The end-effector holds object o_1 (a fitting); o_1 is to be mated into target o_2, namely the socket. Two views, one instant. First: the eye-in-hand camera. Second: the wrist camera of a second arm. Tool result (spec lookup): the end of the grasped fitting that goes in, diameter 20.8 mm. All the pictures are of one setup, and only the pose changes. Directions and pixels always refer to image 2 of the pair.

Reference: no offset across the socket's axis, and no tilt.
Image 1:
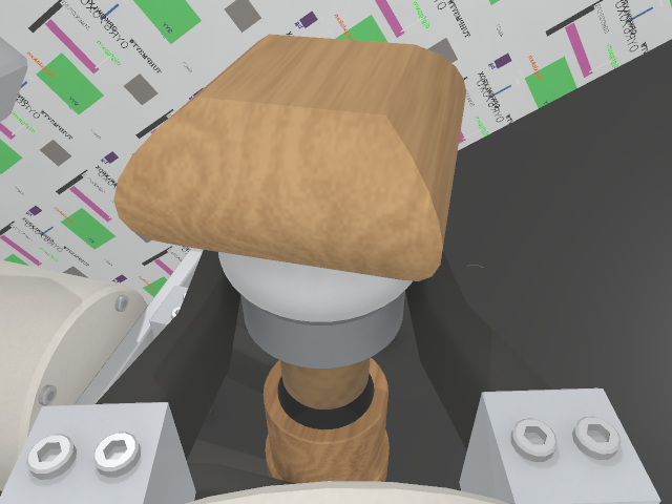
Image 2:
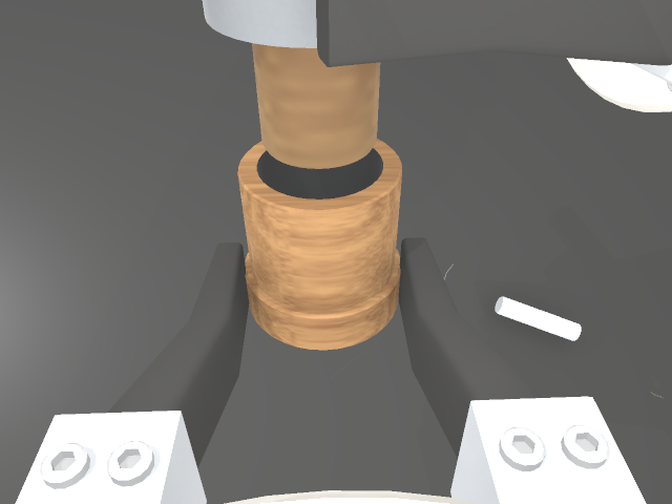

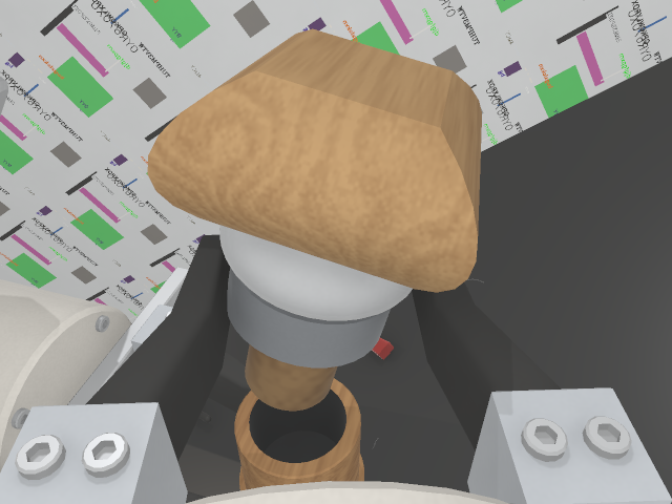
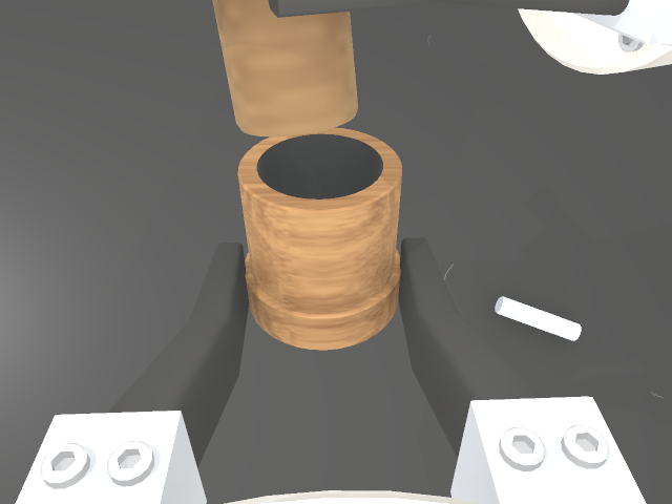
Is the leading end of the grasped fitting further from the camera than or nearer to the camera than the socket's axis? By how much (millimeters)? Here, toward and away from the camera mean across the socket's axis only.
nearer, 3 mm
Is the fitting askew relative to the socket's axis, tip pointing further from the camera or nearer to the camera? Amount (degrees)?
nearer, 12 deg
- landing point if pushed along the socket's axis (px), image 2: (301, 173)
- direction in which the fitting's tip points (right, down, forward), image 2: [0.11, 0.88, 0.46]

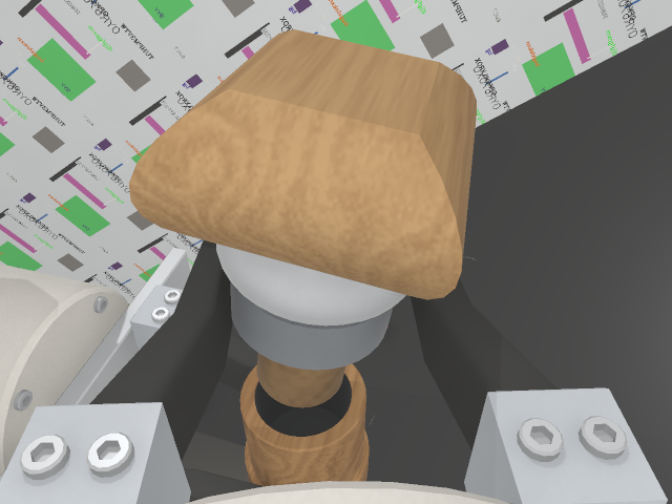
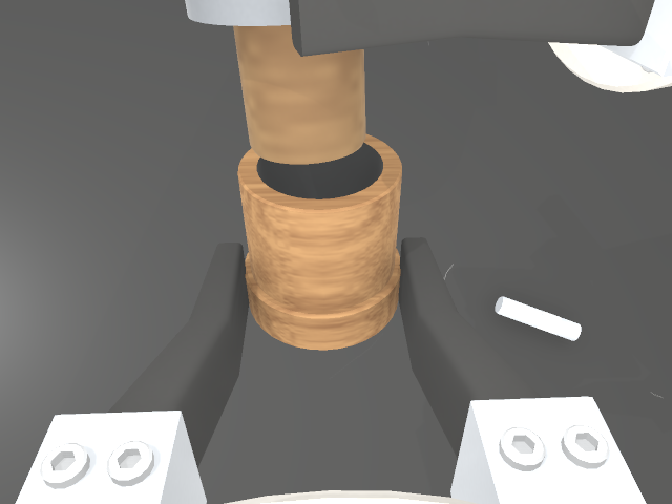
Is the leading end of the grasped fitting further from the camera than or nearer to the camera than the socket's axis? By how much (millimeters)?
nearer, 1 mm
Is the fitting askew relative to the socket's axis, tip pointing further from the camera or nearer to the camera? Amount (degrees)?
nearer, 8 deg
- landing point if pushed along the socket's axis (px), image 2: (309, 167)
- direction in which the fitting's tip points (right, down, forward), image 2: [0.05, 0.85, 0.53]

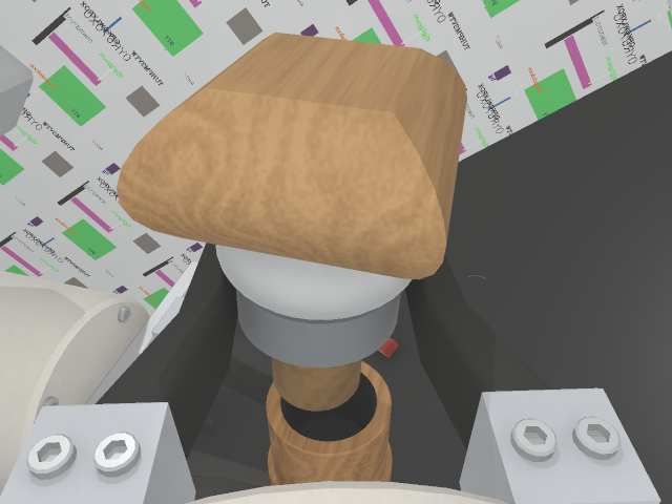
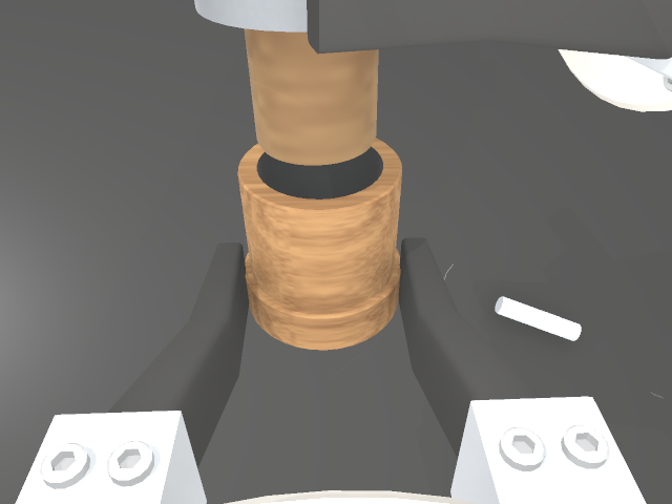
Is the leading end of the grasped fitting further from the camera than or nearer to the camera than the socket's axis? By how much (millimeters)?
nearer, 3 mm
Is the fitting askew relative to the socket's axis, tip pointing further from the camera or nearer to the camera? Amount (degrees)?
nearer, 2 deg
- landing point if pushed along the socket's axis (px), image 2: (317, 172)
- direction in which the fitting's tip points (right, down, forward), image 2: [0.02, 0.80, 0.60]

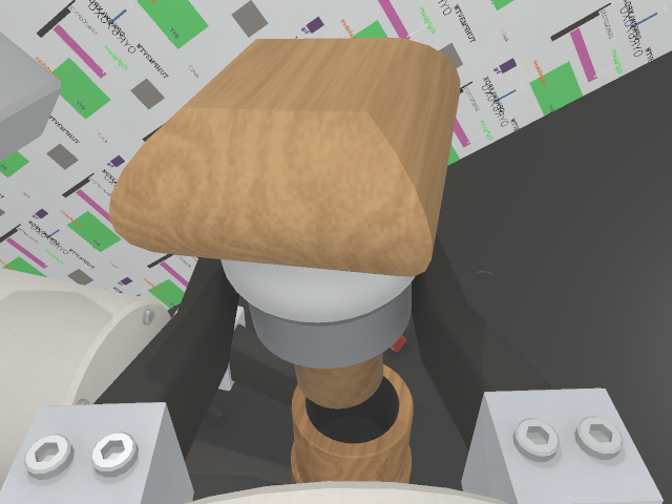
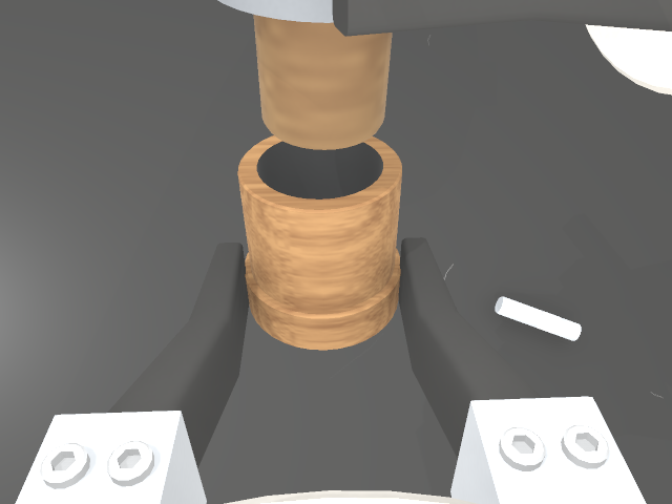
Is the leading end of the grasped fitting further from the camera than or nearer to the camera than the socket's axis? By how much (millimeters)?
nearer, 3 mm
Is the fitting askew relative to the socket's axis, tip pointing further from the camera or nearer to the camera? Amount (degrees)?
further, 4 deg
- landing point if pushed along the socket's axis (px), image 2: (324, 172)
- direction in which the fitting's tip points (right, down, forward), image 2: [-0.02, 0.72, 0.69]

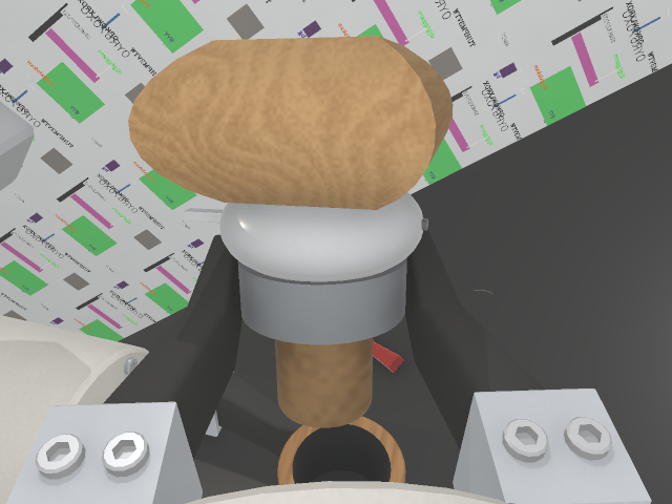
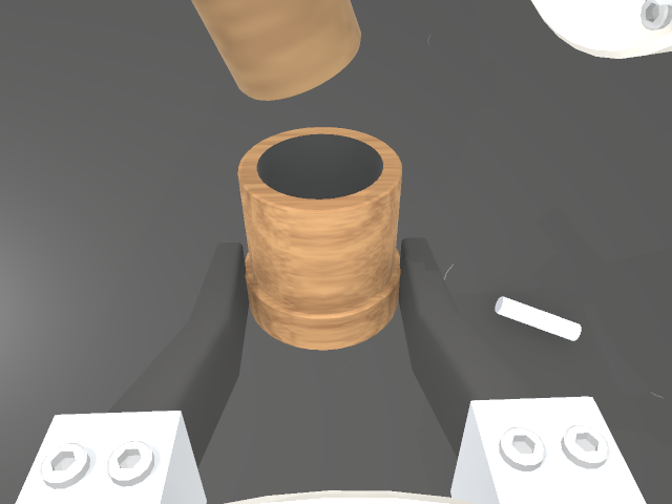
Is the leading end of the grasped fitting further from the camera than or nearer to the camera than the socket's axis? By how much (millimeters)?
nearer, 4 mm
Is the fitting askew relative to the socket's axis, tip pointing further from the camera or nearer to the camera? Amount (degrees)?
further, 5 deg
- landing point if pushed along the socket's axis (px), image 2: (305, 176)
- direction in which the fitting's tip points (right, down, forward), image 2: [0.35, 0.65, 0.67]
